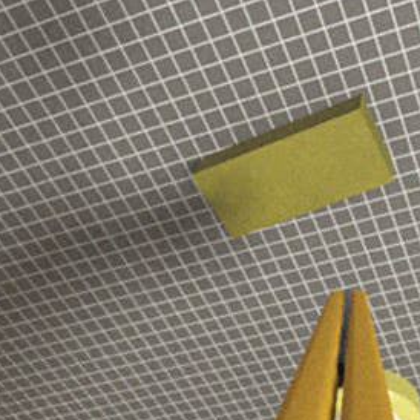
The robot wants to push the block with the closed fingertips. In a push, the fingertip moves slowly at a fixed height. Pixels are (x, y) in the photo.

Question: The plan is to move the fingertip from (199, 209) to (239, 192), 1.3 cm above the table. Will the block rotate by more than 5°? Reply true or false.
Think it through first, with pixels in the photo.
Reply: In the photo, it goes mostly right.
The center of mass is at (295, 168).
The push's line passes through the center of mass.
Pushing right, through the center of mass, slides it with almost no turn.
Answer: false
